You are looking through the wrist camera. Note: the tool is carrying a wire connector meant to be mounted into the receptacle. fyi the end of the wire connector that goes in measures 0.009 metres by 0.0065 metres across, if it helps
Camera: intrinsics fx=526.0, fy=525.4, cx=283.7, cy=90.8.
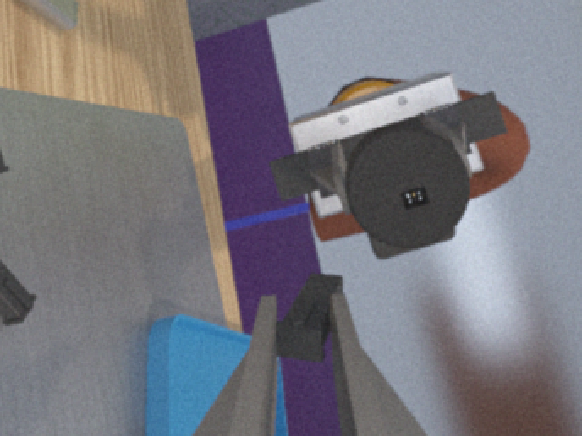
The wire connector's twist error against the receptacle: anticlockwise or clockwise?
The twist error is clockwise.
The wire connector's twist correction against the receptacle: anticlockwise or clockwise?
The twist correction is anticlockwise.
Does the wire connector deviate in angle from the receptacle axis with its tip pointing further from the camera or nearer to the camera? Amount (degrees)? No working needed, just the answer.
Nearer, 1°
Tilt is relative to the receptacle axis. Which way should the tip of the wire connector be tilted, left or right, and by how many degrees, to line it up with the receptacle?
Left, 11 degrees
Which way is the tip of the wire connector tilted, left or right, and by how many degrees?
Right, 11 degrees
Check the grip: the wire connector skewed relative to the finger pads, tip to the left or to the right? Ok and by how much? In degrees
Right, 16°
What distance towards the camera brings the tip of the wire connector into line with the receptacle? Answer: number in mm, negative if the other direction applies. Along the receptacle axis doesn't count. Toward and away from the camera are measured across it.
4
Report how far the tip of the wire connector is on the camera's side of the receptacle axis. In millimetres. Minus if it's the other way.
-4
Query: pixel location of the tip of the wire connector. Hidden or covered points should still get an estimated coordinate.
(327, 285)
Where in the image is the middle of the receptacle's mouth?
(414, 198)
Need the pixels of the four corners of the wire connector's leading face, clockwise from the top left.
(310, 272), (343, 275), (344, 299), (311, 295)
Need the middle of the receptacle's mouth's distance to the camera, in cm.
20.2 cm
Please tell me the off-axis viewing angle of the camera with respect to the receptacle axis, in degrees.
15°
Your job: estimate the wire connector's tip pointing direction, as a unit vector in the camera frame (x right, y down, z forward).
[0.30, -0.08, 0.95]
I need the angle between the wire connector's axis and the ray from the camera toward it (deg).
28°
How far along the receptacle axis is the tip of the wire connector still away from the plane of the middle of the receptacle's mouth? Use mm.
56 mm
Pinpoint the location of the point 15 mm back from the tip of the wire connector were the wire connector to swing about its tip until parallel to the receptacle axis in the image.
(325, 311)
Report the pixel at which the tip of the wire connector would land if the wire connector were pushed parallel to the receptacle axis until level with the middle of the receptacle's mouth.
(331, 224)
